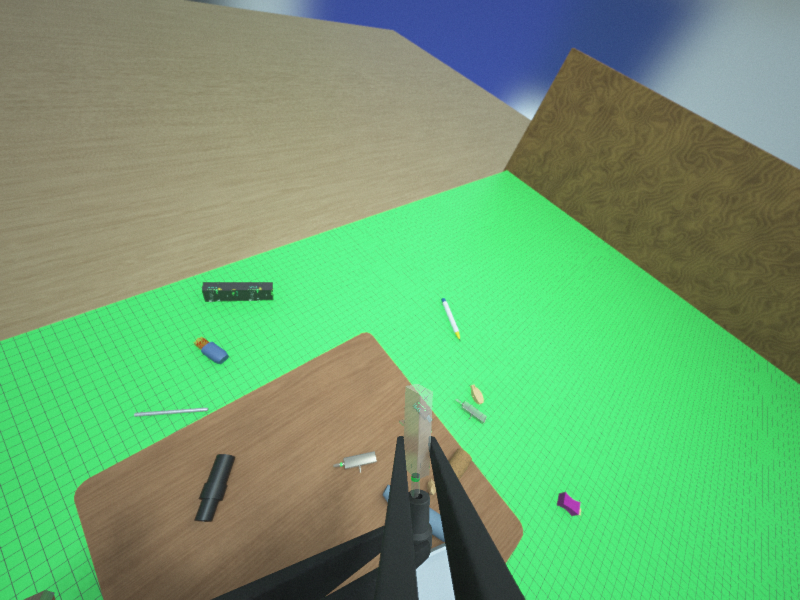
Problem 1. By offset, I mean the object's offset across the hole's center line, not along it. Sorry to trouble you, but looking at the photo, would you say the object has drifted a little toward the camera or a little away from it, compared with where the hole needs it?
toward
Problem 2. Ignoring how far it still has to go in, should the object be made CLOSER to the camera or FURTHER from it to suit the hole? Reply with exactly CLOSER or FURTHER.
FURTHER
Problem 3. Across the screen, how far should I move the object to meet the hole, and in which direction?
1.5 mm to the right
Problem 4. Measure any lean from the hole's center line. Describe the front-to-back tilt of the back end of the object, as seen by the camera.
Leaning toward the camera
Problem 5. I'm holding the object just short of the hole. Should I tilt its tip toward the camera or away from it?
Toward the camera.
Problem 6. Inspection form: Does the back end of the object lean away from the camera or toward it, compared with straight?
The back end leans 3° toward the camera.
